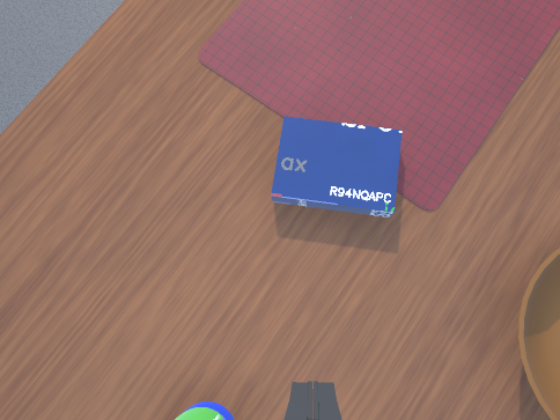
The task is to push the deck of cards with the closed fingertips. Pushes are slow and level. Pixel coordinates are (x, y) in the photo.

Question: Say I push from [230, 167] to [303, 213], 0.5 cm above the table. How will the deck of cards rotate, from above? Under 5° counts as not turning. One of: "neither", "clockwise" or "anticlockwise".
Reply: anticlockwise
